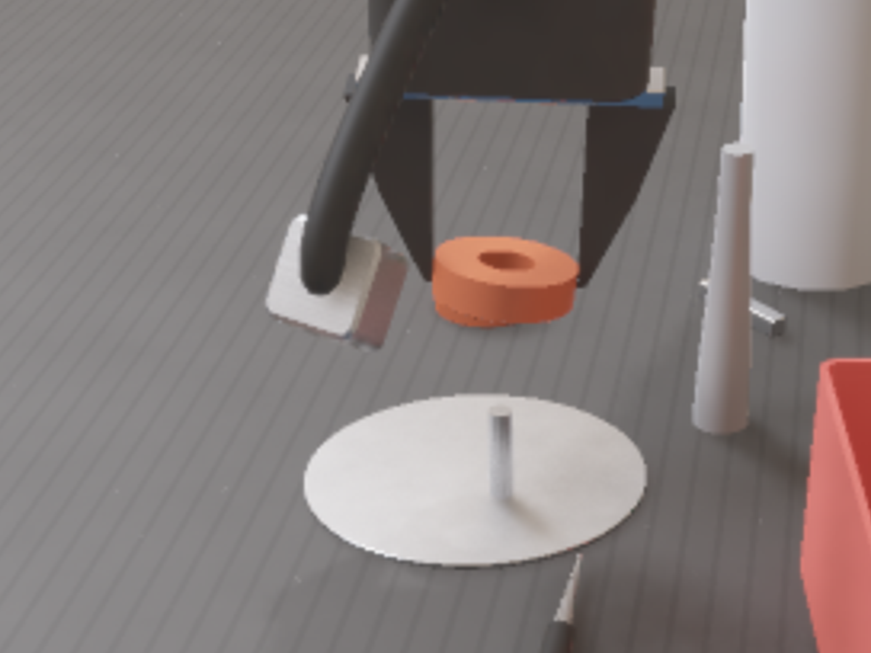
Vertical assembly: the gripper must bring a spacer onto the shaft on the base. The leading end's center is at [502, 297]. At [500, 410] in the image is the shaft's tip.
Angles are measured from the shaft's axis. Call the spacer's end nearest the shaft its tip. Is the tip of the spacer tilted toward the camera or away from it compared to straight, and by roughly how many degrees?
Toward the camera, 4°
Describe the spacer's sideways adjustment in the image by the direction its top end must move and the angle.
Left, 8°
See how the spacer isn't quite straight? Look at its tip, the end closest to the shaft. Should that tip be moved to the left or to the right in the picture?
Right
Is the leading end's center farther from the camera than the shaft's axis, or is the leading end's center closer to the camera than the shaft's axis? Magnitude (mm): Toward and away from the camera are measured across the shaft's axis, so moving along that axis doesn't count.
Unclear from this view: probably between 6 mm closer and 5 mm farther. A closer look or another angle would help.
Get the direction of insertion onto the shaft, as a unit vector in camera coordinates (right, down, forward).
[0.04, 0.79, 0.62]
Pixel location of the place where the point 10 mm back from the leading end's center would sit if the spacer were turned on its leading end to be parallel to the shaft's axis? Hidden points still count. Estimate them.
[502, 270]
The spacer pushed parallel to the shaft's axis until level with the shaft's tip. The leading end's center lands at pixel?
[504, 411]
